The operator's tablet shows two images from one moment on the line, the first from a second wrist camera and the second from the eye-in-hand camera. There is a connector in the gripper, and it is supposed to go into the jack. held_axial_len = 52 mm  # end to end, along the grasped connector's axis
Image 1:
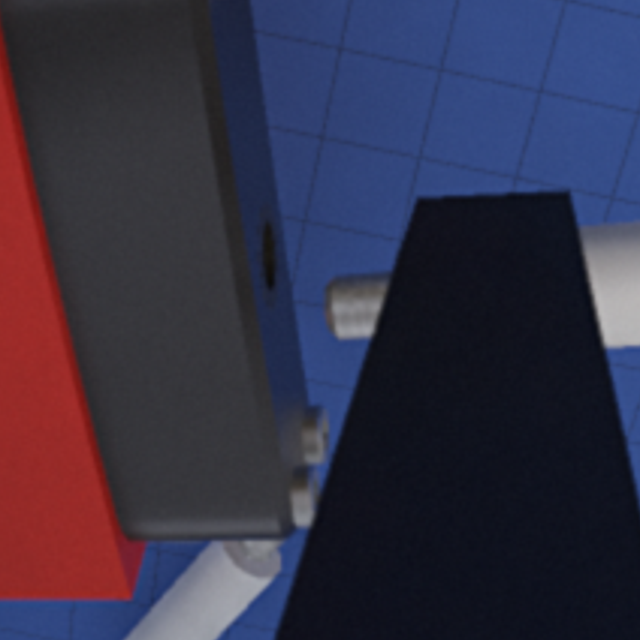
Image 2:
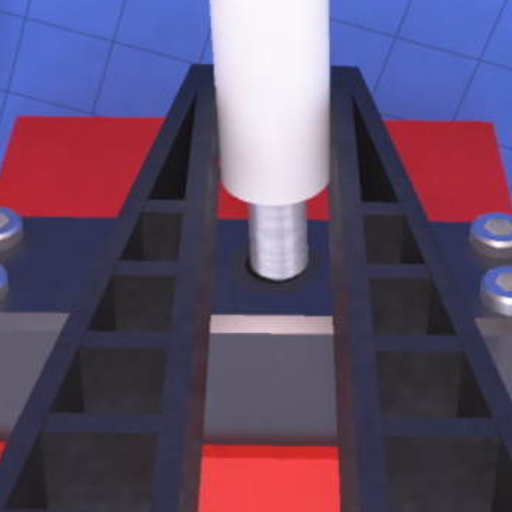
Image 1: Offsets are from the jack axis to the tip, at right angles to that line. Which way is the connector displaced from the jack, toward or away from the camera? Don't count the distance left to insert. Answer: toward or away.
toward
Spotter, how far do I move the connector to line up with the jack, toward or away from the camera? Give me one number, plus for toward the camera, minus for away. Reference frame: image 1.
-6.8 mm
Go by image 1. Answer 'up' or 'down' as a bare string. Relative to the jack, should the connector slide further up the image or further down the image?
up
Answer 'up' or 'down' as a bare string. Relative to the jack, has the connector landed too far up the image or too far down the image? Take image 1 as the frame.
down
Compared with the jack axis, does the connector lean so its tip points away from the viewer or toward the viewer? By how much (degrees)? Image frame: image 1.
Away, 1.3 degrees
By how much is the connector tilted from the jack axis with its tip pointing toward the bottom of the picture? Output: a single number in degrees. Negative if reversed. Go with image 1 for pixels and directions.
2.1
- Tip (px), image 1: (328, 308)
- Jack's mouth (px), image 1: (268, 256)
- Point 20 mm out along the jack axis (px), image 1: (494, 245)
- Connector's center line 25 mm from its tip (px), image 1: (626, 284)
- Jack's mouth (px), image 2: (274, 265)
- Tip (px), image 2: (279, 267)
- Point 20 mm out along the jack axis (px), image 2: (277, 101)
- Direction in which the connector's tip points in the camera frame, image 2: [0.03, 0.86, 0.51]
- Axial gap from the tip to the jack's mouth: 6.1 mm
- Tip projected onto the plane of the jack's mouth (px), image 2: (278, 316)
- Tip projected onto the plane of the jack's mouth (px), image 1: (256, 311)
